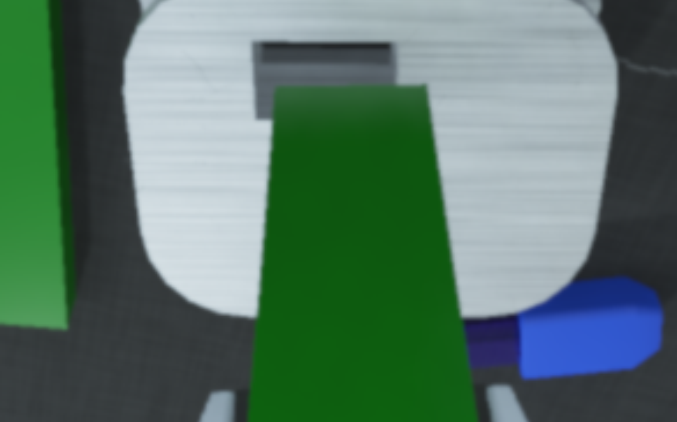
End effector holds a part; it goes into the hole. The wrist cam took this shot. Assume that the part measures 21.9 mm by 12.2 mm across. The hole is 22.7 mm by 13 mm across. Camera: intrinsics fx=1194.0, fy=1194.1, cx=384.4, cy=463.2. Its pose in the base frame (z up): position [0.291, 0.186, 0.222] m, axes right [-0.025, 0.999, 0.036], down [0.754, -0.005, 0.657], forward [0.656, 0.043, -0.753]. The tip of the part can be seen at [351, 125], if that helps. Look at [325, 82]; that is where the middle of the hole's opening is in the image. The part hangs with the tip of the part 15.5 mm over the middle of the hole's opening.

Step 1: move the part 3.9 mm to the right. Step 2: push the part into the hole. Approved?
No. That move goes the wrong way. Shift the part 3.9 mm to the left. Then slide it straight in.

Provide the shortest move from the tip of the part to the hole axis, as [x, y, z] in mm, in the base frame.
[0.2, -3.9, 0.0]

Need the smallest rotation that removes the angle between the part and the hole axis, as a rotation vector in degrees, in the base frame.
[0, 0, 0]

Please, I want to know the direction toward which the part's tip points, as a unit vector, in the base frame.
[0.00, 0.00, -1.00]
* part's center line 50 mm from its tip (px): [358, 316]
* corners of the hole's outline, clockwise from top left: [251, 40], [399, 42], [396, 121], [254, 120]
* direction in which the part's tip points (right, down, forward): [-0.04, -0.66, 0.75]
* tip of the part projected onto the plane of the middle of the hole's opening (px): [350, 81]
